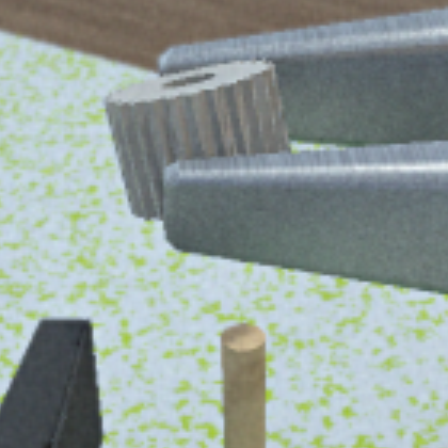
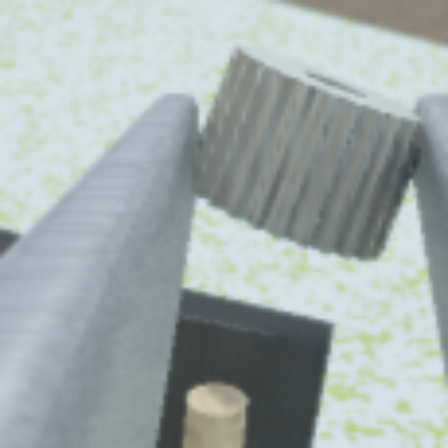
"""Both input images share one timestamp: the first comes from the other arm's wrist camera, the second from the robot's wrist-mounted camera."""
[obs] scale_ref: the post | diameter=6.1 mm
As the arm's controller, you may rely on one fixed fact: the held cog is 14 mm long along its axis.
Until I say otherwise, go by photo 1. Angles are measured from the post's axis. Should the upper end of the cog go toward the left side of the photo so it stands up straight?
No

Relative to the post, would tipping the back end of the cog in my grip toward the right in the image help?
Yes

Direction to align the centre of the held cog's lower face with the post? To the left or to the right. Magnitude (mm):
3 mm right

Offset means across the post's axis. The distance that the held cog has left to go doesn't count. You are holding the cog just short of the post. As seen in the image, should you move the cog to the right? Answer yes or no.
Yes
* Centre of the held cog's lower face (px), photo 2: (282, 216)

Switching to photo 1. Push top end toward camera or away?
toward

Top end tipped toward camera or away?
away
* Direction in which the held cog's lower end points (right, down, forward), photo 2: [-0.36, 0.93, 0.05]
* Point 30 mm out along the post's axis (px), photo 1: (239, 132)
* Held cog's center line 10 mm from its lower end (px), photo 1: (196, 116)
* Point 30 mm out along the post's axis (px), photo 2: (242, 120)
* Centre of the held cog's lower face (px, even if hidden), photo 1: (213, 193)
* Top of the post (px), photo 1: (243, 336)
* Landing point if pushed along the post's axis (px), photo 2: (265, 387)
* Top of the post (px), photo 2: (217, 399)
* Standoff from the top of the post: 19 mm
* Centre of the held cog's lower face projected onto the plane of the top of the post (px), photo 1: (217, 317)

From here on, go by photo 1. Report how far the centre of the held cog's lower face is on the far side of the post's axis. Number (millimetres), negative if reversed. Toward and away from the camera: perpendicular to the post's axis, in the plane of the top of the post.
5

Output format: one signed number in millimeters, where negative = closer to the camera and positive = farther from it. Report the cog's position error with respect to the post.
5
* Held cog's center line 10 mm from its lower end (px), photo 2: (318, 124)
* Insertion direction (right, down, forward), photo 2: [-0.10, 0.97, 0.23]
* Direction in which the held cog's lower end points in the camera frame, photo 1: [0.19, 0.91, 0.38]

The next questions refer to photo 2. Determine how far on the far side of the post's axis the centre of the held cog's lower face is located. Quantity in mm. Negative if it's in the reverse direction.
3

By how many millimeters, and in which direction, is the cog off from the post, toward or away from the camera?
3 mm away from the camera

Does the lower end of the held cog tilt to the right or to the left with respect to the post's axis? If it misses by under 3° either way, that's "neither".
Left

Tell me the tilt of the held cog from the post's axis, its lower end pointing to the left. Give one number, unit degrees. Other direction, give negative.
16
